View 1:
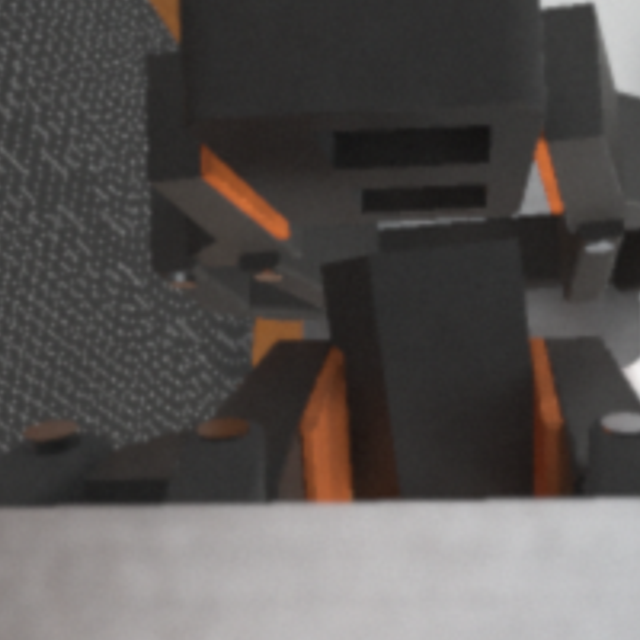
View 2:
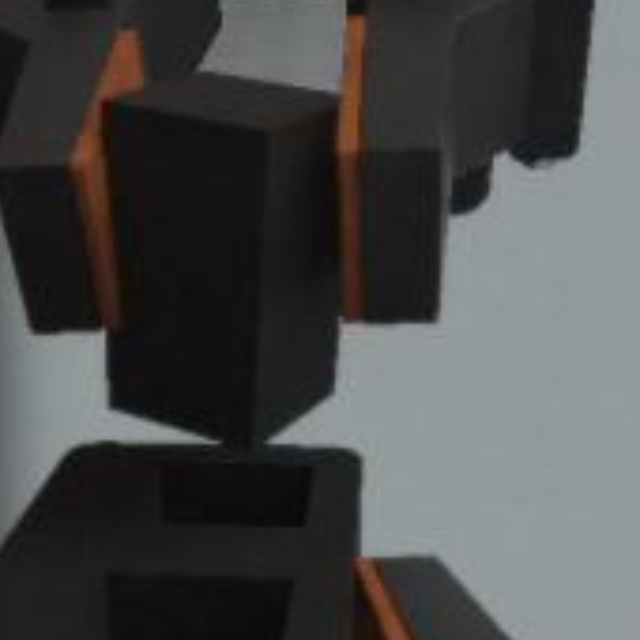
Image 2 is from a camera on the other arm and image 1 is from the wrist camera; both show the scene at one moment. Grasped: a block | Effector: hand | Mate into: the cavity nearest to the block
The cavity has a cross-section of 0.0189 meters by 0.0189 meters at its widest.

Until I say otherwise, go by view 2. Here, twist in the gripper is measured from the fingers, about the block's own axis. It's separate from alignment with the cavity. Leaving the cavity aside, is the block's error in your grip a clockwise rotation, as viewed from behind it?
Yes

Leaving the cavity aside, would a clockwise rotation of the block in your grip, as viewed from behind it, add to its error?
Yes

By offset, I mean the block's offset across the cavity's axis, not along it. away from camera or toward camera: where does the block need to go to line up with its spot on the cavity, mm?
away from camera, 2 mm

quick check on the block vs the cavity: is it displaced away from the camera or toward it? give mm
toward the camera, 2 mm

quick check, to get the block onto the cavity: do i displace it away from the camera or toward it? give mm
away from the camera, 2 mm

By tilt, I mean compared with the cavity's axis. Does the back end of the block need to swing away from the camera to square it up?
Yes

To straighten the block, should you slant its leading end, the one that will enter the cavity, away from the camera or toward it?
toward

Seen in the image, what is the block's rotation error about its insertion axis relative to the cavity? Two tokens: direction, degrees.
clockwise 24

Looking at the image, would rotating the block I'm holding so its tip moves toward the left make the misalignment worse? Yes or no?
Yes

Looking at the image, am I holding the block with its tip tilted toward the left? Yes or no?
Yes
